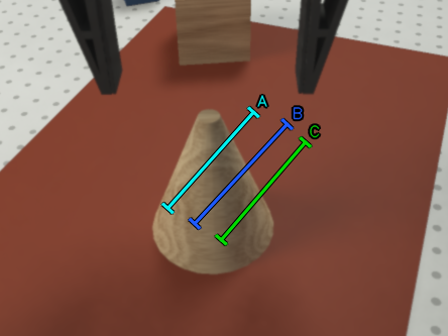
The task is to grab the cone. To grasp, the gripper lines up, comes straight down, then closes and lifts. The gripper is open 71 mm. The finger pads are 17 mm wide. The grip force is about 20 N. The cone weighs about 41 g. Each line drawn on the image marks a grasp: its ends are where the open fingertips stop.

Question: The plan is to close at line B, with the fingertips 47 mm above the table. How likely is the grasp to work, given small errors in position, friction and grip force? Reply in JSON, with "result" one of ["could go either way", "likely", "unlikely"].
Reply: {"result": "unlikely"}
